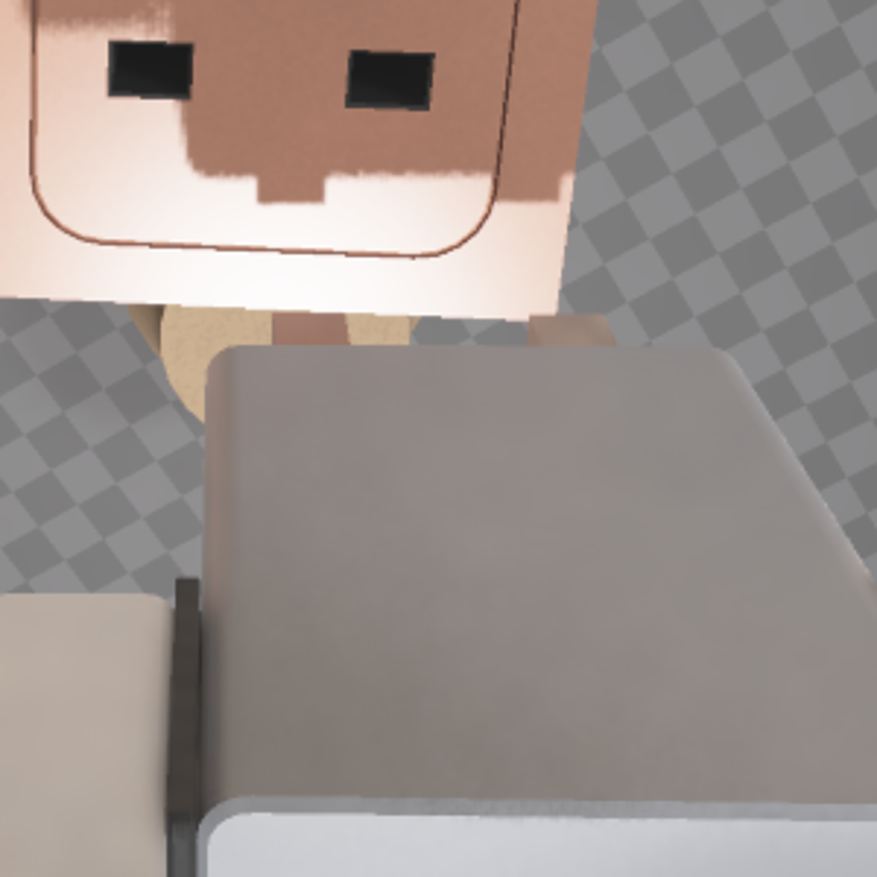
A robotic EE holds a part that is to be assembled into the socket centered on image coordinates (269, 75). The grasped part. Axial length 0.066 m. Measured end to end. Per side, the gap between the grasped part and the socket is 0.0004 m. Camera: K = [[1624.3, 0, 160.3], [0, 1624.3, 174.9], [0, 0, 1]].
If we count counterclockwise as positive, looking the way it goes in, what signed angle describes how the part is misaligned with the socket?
3.0°

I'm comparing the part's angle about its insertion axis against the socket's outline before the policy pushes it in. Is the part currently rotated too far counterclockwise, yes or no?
Yes.

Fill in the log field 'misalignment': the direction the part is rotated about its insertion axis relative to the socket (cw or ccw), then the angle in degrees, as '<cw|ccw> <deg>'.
ccw 3.0

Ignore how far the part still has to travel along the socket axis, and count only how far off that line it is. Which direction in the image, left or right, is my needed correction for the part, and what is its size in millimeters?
Left, 9.0 mm

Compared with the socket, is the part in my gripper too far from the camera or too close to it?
It's too far from the camera.
